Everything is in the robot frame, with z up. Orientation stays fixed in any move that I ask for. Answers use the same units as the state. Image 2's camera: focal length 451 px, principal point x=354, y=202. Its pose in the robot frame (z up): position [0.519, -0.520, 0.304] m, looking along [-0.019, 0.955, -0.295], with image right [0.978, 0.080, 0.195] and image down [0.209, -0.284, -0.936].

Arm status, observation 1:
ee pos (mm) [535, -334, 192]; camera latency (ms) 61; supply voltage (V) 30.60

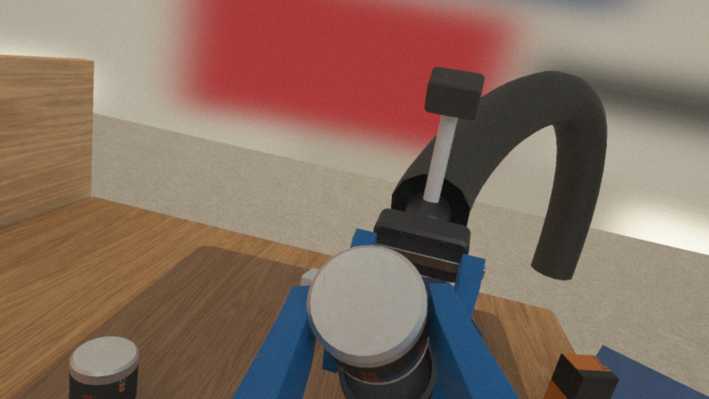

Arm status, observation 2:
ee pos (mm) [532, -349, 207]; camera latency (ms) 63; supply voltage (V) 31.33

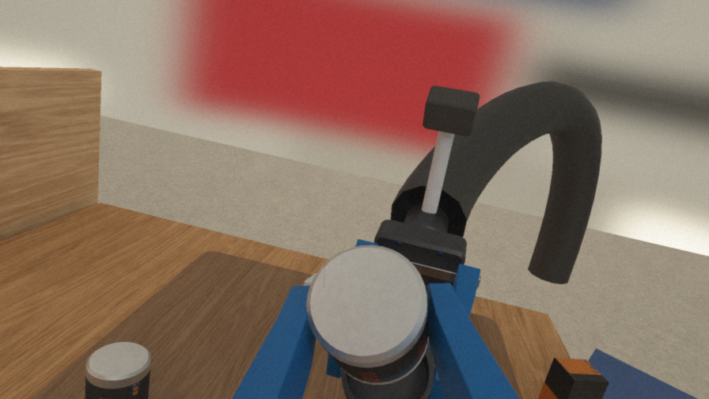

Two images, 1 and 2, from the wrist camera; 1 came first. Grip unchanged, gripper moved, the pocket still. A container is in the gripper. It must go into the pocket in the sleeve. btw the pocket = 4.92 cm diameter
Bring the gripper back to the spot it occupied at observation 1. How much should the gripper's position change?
[3, 15, -15]

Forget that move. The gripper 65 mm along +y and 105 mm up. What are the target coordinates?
[532, -284, 312]
